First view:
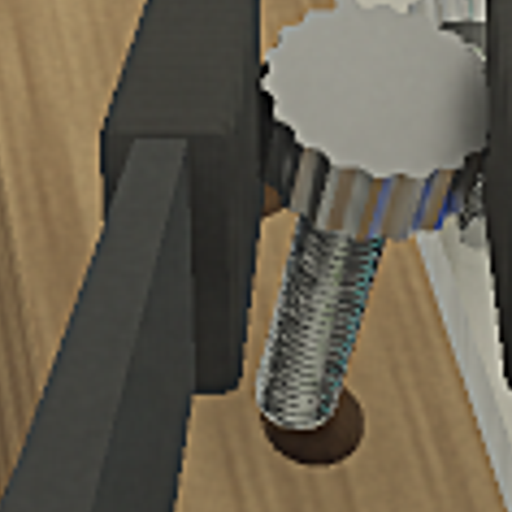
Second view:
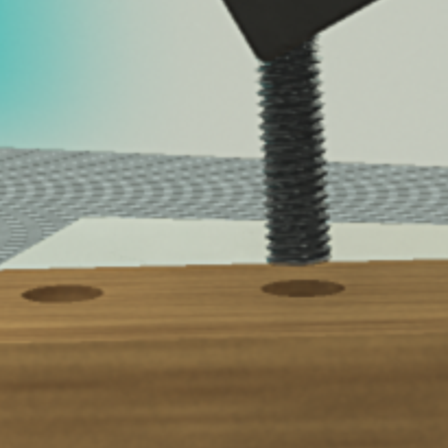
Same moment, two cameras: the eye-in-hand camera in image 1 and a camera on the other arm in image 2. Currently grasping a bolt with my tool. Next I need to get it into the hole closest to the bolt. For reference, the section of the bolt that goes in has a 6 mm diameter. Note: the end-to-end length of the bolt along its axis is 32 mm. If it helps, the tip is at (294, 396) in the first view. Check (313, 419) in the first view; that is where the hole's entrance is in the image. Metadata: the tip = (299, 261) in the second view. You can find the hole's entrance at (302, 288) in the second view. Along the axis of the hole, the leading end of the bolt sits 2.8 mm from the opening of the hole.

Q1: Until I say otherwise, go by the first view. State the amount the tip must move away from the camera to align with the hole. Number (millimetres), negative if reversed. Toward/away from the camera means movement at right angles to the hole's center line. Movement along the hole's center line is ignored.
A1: 0.4
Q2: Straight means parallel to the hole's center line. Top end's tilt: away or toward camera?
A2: away
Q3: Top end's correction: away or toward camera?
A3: toward
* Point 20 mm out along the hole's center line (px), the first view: (366, 256)
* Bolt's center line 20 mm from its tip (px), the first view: (346, 213)
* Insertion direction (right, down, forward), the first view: [-0.19, 0.67, 0.72]
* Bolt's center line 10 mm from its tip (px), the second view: (293, 147)
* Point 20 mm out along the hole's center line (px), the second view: (303, 60)
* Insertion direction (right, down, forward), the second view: [0.03, 0.96, 0.29]
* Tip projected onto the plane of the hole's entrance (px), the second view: (299, 292)
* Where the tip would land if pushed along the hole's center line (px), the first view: (288, 417)
